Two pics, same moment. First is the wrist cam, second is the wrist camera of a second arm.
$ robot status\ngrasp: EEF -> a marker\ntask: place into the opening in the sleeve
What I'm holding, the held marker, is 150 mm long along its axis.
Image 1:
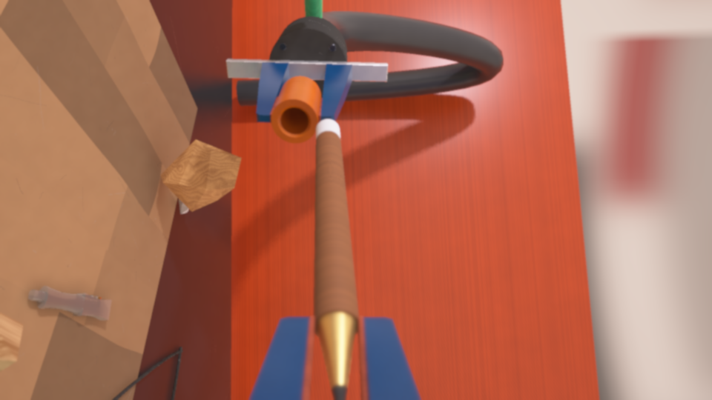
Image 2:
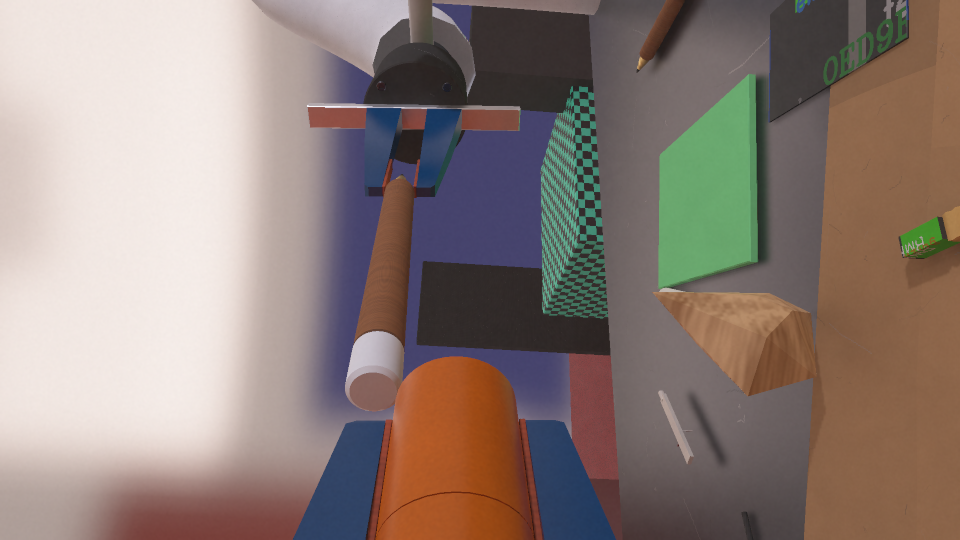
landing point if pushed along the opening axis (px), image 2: (369, 411)
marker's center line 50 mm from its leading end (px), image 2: (388, 280)

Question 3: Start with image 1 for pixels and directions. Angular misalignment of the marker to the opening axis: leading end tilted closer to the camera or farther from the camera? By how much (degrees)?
closer, 1°
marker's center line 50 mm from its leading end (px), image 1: (330, 178)
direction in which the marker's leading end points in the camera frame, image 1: [-0.07, -0.52, 0.85]
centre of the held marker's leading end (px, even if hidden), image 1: (327, 129)
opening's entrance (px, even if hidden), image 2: (455, 406)

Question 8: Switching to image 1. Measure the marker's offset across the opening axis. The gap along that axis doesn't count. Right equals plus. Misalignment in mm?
16.7 mm

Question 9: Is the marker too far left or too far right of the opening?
right
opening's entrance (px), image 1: (294, 121)
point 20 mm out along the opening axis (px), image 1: (290, 137)
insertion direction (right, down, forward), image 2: [0.03, 0.45, -0.89]
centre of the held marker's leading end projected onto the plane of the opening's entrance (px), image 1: (328, 125)
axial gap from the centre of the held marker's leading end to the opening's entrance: 0.0061 m
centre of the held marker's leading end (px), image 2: (373, 391)
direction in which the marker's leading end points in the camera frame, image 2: [0.08, 0.43, -0.90]

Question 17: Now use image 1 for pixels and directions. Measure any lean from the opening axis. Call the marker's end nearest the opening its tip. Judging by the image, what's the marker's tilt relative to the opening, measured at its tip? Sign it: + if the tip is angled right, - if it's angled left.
-3°

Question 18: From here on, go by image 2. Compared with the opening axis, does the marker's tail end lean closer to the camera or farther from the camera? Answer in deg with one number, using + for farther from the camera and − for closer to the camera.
1
